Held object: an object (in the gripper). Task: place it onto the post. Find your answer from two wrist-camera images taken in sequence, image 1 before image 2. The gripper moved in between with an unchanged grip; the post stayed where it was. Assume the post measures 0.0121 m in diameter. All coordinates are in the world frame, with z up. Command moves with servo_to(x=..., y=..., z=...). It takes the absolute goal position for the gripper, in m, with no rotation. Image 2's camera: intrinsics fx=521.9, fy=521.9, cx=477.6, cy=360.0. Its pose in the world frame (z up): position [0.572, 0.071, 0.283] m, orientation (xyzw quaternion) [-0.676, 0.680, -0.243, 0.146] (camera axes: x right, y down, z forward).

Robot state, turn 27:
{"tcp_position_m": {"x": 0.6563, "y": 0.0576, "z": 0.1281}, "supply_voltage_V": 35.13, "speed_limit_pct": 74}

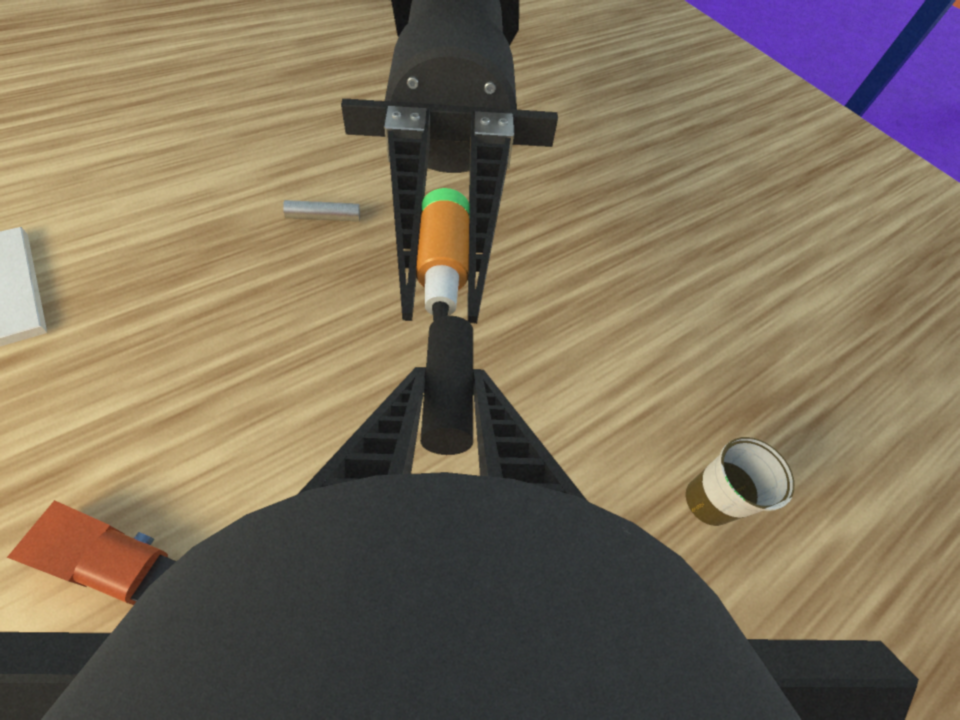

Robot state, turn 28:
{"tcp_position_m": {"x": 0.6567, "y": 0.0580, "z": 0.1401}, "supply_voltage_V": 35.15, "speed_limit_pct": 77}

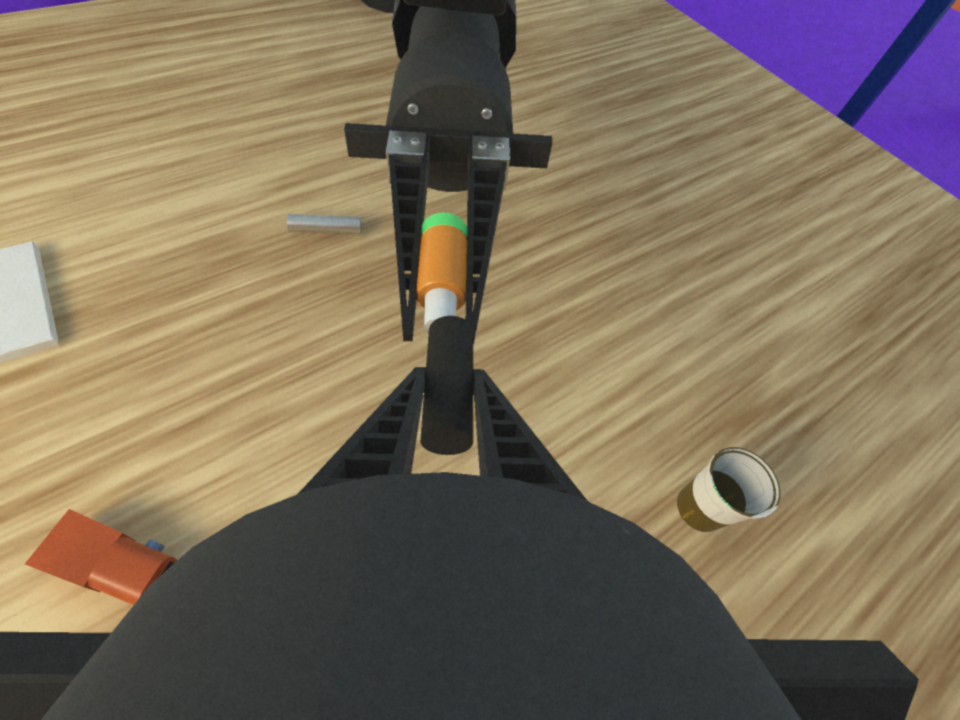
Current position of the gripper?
{"x": 0.6567, "y": 0.0580, "z": 0.1401}
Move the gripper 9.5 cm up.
servo_to(x=0.6567, y=0.0580, z=0.2351)
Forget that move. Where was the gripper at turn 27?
{"x": 0.6563, "y": 0.0576, "z": 0.1281}
